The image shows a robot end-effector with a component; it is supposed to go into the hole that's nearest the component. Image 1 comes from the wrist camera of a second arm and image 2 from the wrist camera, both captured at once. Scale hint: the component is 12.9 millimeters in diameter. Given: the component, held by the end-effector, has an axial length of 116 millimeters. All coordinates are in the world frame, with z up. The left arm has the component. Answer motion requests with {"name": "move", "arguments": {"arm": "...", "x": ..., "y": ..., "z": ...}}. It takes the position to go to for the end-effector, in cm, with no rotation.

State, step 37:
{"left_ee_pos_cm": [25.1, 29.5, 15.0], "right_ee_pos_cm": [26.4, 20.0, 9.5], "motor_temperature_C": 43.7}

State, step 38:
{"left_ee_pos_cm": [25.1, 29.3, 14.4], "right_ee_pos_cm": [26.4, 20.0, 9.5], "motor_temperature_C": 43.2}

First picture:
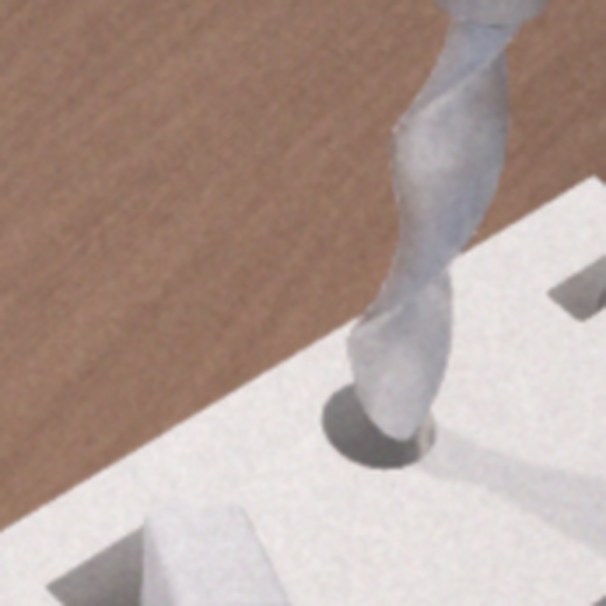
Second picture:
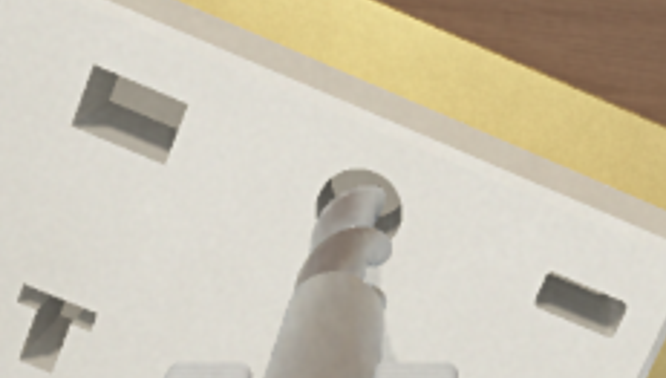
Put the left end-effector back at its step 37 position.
{"name": "move", "arguments": {"arm": "left", "x": 25.1, "y": 29.5, "z": 15.0}}
